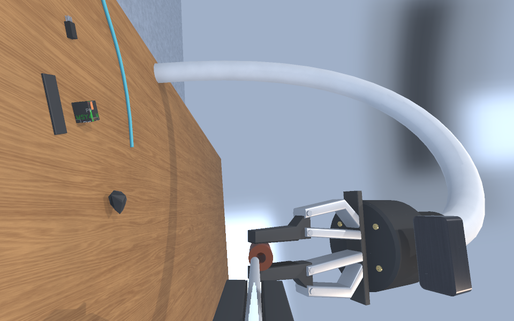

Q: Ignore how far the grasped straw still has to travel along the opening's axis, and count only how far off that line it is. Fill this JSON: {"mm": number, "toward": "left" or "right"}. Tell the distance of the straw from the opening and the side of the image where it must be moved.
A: {"mm": 4.1, "toward": "right"}

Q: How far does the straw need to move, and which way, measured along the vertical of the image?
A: 1.6 mm toward the top
